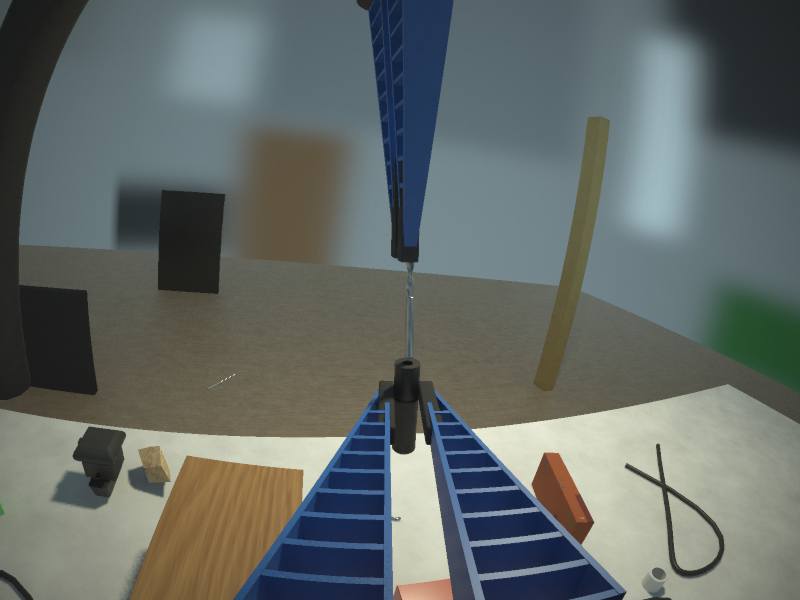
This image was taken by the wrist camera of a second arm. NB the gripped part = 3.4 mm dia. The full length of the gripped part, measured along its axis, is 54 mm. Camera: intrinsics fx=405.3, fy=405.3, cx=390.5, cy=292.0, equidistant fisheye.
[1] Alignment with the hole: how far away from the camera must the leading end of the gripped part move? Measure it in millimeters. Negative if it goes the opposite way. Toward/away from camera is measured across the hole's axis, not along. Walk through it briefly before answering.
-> Leading end at (409, 357), hole at (407, 363)
Gap along the axis ≈ 1.4 mm
Pushed straight in, it lands at (409, 361)
Its miss has a component of 2.0 px away from the camera
Scale that way ≈ 1.06 px/mm
Offset = 2.0 / 1.06 = 1.9 mm
=> -1.9
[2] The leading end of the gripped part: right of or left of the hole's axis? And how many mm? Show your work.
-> Leading end at (409, 357), hole at (407, 363)
Gap along the axis ≈ 1.4 mm
Pushed straight in, it lands at (409, 361)
Its miss has a component of 1.6 px right
Scale that way ≈ 2.49 px/mm
Offset = 1.6 / 2.49 = 0.6 mm
=> right, 0.6 mm
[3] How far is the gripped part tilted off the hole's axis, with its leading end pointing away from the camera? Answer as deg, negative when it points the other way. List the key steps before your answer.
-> If it were straight, the gripped part would be seen about 65° from end-on
It's seen about 79° from end-on
Its tail end leans 79 - 65 = 14° away from the camera, so its leading end points toward the camera
=> -14
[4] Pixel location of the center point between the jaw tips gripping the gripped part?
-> (404, 259)
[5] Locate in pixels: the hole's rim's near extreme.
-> (407, 365)
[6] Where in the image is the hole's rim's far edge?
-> (407, 360)
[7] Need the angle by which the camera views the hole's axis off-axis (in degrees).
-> 65°
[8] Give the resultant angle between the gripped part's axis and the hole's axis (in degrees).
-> 14°
